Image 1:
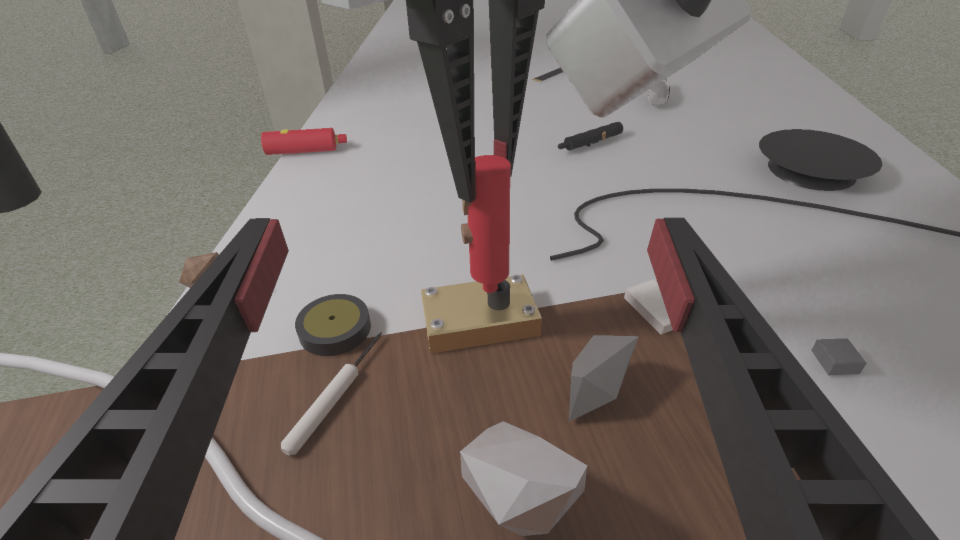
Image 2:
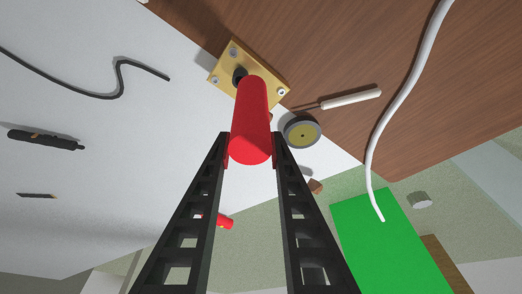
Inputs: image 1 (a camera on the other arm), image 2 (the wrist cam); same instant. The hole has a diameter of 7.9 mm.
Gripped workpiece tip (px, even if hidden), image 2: [252, 82]
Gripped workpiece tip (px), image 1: [490, 288]
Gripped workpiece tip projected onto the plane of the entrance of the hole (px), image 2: [252, 78]
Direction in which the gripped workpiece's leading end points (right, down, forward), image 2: [0.00, -0.70, 0.72]
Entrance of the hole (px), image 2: [240, 81]
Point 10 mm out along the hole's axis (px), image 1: [498, 271]
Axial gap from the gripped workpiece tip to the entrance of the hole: 5.6 mm
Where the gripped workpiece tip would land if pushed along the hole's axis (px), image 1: [490, 296]
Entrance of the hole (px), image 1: [498, 286]
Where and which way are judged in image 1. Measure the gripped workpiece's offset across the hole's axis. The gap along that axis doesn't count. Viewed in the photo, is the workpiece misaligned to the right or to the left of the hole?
Left
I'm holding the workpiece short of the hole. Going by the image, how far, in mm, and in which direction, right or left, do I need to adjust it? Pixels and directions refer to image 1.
4.3 mm, right
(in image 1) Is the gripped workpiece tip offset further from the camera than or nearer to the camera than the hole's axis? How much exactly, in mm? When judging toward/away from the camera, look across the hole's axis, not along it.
8.2 mm nearer
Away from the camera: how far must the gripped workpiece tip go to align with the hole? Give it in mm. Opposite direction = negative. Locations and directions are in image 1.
8.2
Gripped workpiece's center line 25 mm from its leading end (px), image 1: [489, 248]
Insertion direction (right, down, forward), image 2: [0.00, -0.70, 0.72]
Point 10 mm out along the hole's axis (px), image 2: [239, 87]
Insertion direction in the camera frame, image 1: [0.03, 0.78, 0.63]
